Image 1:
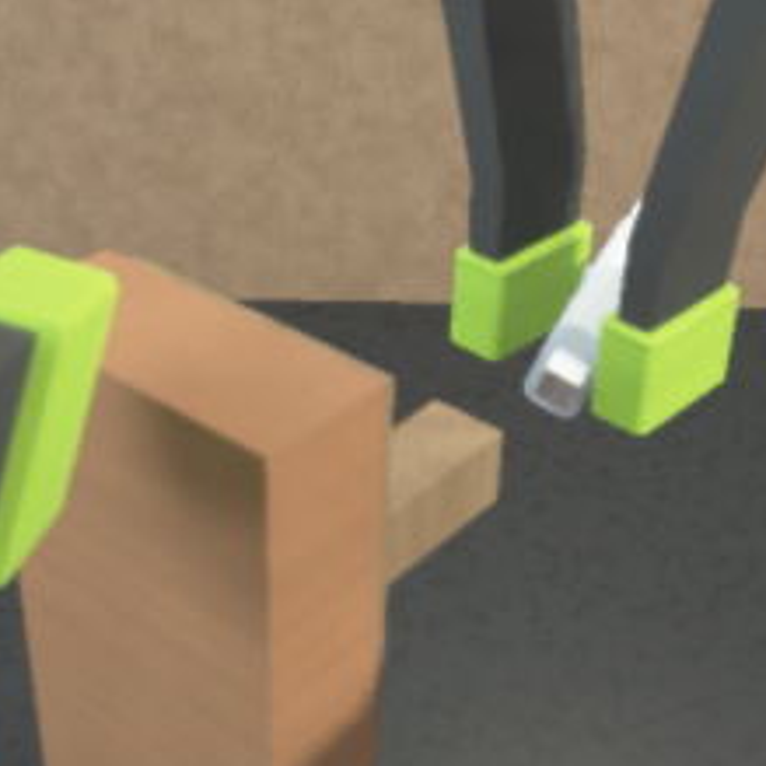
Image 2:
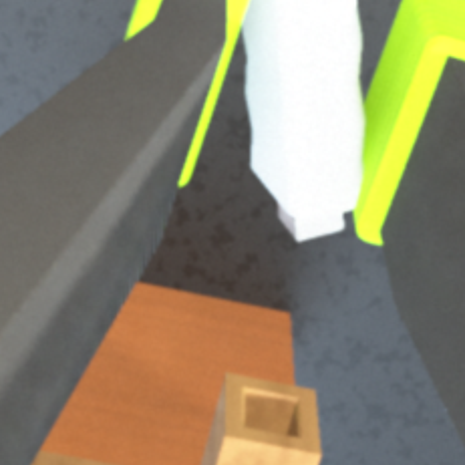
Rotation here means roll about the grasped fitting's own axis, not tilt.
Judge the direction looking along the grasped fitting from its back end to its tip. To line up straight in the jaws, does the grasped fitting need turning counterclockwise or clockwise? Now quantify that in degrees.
Clockwise, 20 degrees

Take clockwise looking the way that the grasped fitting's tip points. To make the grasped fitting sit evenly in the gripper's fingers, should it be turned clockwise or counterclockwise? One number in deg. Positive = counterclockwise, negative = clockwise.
-20

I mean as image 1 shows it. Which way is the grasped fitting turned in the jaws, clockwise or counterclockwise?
Clockwise
